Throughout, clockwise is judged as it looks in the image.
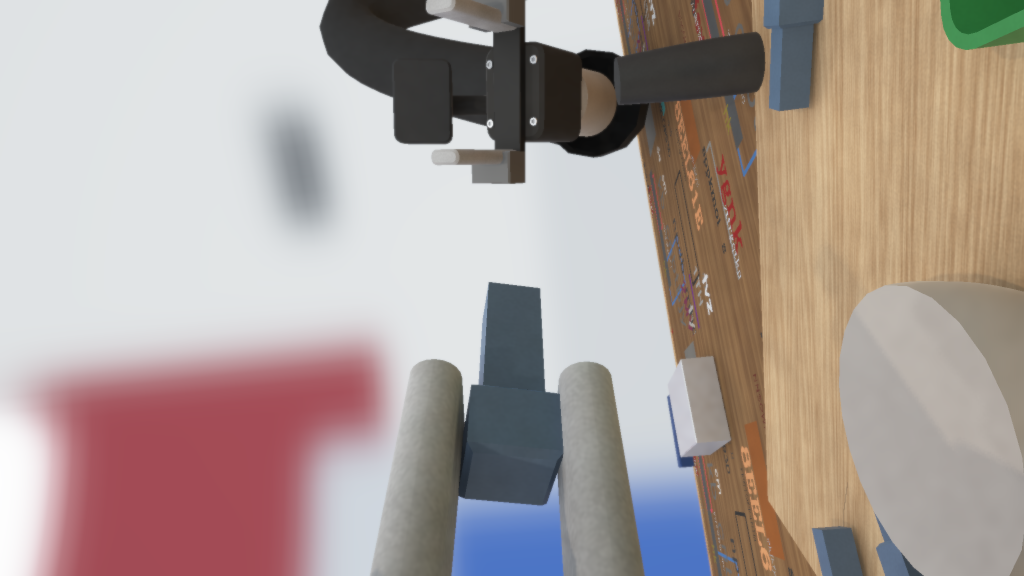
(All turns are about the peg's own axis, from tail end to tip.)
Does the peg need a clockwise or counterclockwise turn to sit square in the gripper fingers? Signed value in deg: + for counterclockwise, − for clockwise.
8
